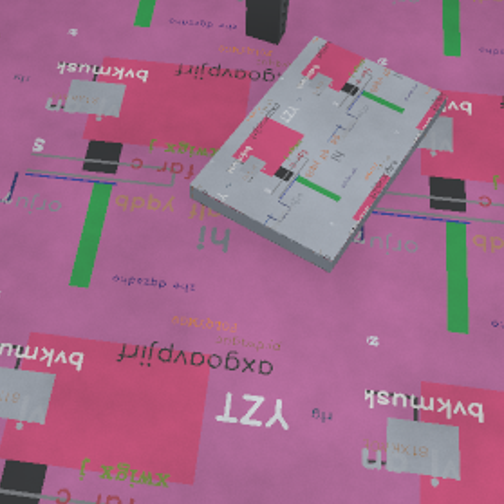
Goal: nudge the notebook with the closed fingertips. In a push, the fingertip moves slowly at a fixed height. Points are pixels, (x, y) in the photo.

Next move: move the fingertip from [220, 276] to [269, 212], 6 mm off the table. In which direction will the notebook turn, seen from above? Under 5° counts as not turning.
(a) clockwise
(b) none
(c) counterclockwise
b
